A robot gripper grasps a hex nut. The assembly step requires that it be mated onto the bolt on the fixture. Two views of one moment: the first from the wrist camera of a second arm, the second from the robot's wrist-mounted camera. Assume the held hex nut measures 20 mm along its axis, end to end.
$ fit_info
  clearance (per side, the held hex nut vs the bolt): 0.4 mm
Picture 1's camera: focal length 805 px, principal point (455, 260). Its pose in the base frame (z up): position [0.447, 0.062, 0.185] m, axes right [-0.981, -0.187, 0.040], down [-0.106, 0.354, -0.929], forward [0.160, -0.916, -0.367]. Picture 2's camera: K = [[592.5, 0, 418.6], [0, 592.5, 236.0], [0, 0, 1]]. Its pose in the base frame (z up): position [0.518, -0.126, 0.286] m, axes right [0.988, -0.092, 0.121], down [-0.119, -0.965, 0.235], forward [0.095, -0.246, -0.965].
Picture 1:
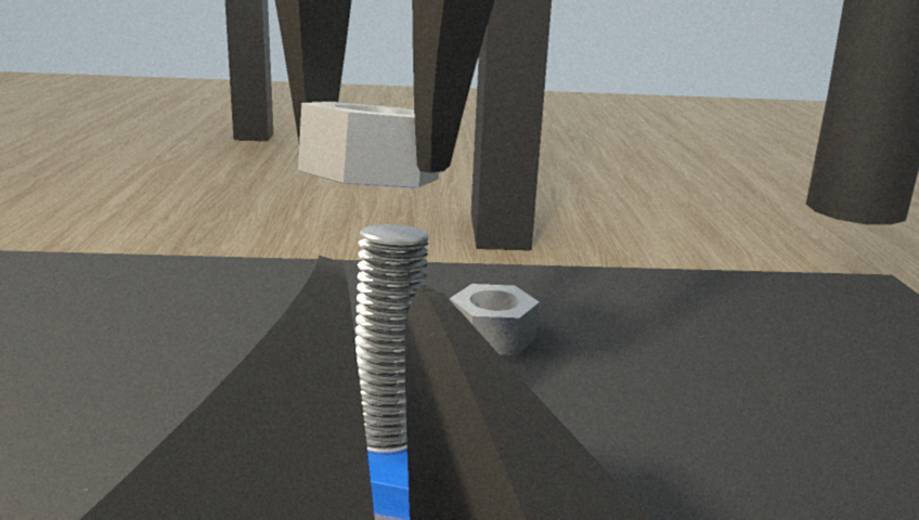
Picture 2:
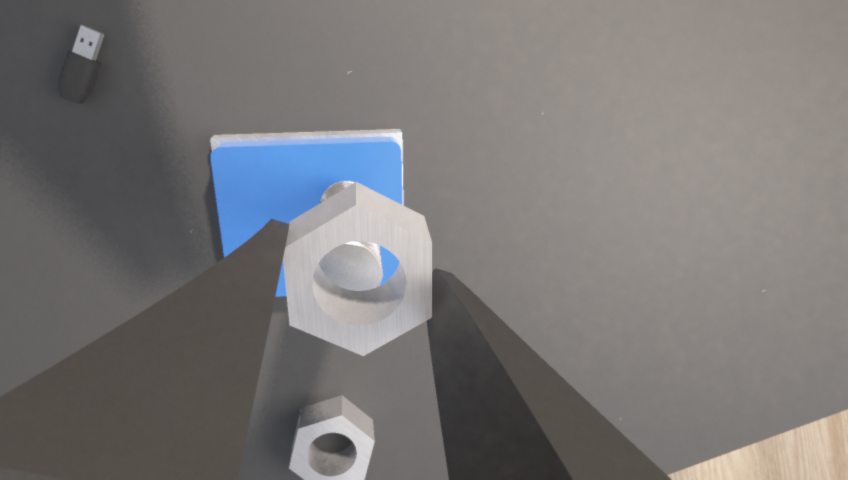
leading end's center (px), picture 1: (370, 175)
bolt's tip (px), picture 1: (394, 231)
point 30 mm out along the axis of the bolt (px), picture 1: (399, 142)
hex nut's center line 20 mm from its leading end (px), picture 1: (375, 110)
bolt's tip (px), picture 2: (347, 273)
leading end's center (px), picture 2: (359, 253)
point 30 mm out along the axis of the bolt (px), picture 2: (349, 316)
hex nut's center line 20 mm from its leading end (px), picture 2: (359, 283)
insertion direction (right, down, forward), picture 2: [-0.12, -0.35, 0.93]
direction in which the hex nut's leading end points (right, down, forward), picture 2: [-0.10, -0.37, 0.92]
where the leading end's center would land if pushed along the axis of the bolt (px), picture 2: (357, 229)
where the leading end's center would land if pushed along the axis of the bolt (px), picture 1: (367, 239)

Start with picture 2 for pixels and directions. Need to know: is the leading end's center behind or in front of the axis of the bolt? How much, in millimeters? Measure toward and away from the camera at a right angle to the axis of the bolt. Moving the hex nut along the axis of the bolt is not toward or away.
in front, 15.6 mm

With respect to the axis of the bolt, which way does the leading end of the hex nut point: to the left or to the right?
right

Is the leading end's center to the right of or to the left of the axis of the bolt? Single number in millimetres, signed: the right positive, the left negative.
3.9

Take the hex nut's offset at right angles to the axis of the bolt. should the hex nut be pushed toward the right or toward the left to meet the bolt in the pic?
toward the left

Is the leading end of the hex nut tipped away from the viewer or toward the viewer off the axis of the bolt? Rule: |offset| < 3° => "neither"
neither
